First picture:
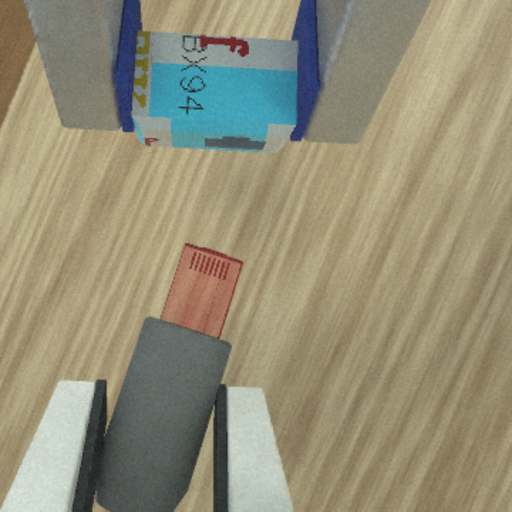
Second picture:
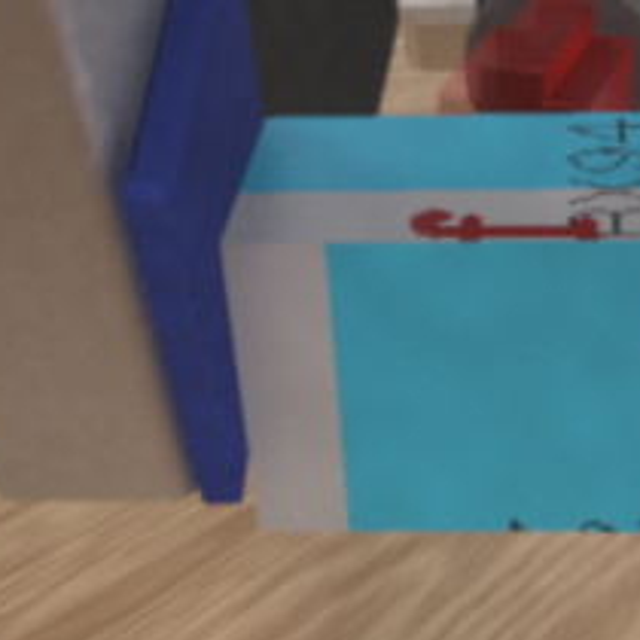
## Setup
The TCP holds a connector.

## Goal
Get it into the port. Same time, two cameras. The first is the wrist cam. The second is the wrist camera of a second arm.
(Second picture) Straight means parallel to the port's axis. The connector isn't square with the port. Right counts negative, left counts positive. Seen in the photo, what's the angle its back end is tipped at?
-15°
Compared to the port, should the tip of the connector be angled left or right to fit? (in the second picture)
Right.
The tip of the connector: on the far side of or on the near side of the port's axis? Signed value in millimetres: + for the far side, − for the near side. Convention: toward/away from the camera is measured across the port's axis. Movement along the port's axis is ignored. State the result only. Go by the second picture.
0.7
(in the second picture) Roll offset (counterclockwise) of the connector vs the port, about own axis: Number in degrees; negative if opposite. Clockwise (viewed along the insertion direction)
0
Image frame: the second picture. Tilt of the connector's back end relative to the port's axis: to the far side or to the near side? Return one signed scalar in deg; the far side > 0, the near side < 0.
-2
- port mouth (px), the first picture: (234, 144)
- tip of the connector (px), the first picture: (213, 253)
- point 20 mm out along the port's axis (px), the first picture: (230, 244)
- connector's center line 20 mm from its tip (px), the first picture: (181, 355)
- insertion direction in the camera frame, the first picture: [0.04, -0.98, 0.21]
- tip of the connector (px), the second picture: (510, 146)
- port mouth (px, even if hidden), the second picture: (456, 263)
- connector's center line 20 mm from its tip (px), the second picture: (578, 53)
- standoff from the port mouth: 21.8 mm
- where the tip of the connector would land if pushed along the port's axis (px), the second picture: (505, 278)
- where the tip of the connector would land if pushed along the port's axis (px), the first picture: (218, 144)
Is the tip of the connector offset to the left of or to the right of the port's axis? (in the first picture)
left
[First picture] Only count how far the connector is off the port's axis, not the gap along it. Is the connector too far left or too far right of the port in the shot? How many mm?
Left, 3.1 mm
